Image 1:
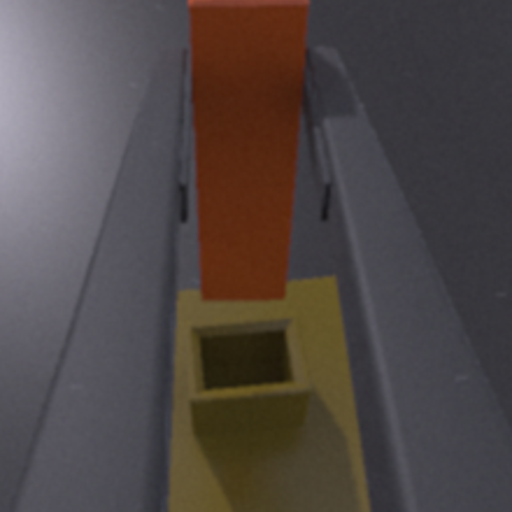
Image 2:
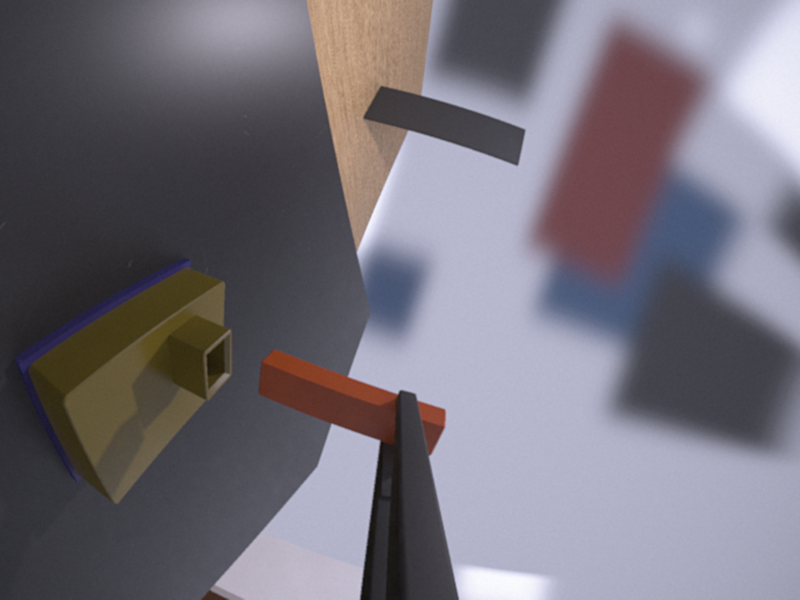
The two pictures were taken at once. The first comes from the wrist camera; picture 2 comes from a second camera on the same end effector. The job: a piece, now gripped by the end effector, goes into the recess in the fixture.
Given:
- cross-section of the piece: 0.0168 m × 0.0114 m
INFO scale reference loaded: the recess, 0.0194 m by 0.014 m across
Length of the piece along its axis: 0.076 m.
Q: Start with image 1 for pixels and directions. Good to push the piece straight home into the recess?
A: No. Roll the piece 5° anticlockwise, as seen from its tail end. Move the piece 1.2 mm to the right and 7.8 mm nearer to the camera. Then slide it straight in.
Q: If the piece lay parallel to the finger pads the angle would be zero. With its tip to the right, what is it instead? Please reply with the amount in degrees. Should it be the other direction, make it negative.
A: 1
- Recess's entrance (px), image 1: (246, 355)
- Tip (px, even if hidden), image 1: (242, 280)
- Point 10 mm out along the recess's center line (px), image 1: (246, 332)
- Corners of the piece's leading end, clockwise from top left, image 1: (205, 262), (278, 260), (281, 299), (204, 300)
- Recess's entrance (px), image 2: (219, 365)
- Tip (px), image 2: (265, 371)
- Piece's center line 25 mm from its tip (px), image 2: (319, 393)
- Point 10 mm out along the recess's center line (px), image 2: (238, 374)
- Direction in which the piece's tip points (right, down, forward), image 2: [-0.95, -0.32, 0.03]
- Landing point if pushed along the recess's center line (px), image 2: (228, 355)
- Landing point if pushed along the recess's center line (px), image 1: (241, 326)
